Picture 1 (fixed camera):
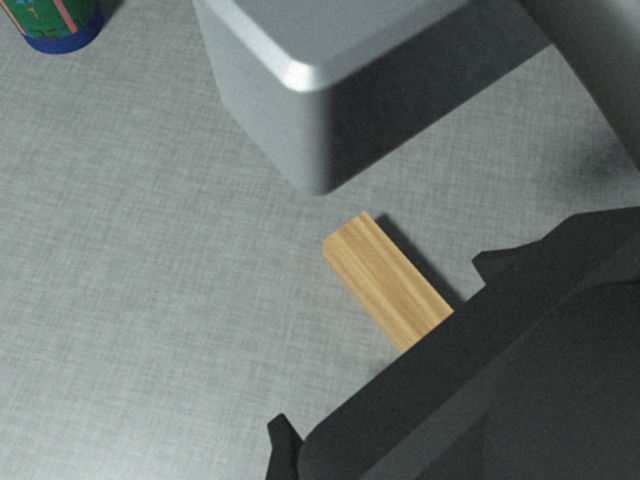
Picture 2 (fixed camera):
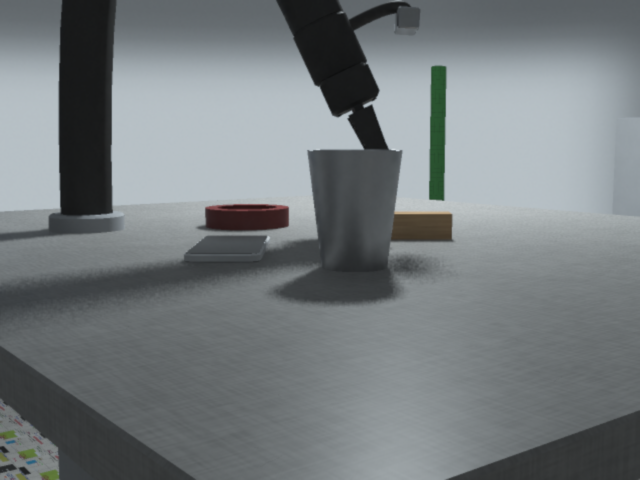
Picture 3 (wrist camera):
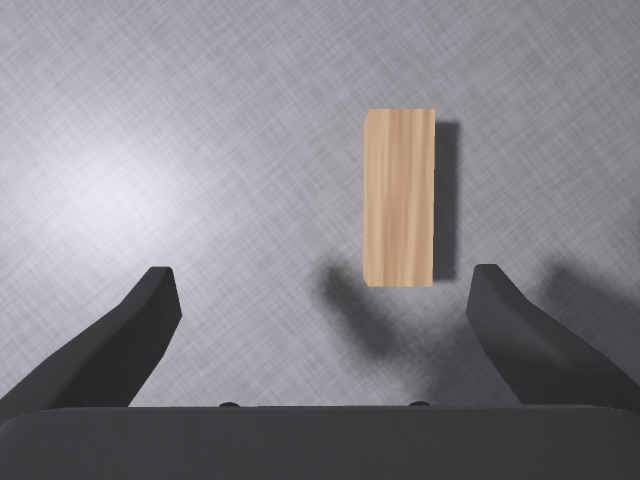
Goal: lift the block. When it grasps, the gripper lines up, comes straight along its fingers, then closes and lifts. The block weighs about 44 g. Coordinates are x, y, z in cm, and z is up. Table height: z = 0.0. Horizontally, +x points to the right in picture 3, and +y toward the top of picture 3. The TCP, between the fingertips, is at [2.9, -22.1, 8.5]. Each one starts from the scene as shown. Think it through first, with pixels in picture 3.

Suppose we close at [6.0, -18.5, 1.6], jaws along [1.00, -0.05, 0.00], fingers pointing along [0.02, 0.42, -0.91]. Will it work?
Open fingertips: [284, 191] and [484, 200]
Their height above the table: 1.6 cm
Way in: clear.
The fingers overlap it by 1.9 cm from their tips.
Width at the pads: 3.1 cm
Once gripped, the pads press on it head-on.
Weight: about 44 g
Center of mass: [396, 199]
The pads can hold that.
Answer: Yes.

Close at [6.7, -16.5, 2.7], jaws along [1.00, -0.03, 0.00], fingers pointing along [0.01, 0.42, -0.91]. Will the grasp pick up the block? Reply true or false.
Open fingertips: [297, 151] and [510, 156]
Their height above the table: 2.7 cm
Way in: clear.
The fingers overlap it by 0.6 cm from their tips.
Width at the pads: 3.0 cm
Once gripped, the pads press on it head-on.
Weight: about 44 g
Center of mass: [396, 199]
The pads can hold that.
Answer: true

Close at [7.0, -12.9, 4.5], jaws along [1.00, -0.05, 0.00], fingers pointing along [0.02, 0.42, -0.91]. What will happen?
Open fingertips: [301, 55] and [537, 66]
Their height above the table: 4.5 cm
Way in: clear.
Between the pads: nothing. They close 2.8 cm to the side of it.
Answer: The fingers miss it, and close on air.

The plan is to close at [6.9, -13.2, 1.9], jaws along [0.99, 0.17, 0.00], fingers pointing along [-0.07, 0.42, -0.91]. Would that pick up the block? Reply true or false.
Open fingertips: [303, 104] and [507, 68]
Their height above the table: 1.9 cm
Way in: clear.
The fingers overlap it by 1.5 cm from their tips.
They meet a corner or a slope.
That's too steep for friction to hold.
Answer: false

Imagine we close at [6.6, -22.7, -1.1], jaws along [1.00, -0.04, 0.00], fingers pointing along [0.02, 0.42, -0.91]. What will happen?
Open fingertips: [299, 267] and [474, 274]
Their height above the table: -1.1 cm
Way in: a finger hits the table at [285, 299].
Answer: A finger hits the table on the way in.

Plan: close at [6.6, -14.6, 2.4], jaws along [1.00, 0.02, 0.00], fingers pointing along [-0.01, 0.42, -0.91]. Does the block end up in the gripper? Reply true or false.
Open fingertips: [294, 115] and [505, 111]
Their height above the table: 2.4 cm
Way in: clear.
The fingers overlap it by 0.9 cm from their tips.
Width at the pads: 3.0 cm
Once gripped, the pads press on it head-on.
Weight: about 44 g
Center of mass: [396, 199]
The pads can hold that.
Answer: true
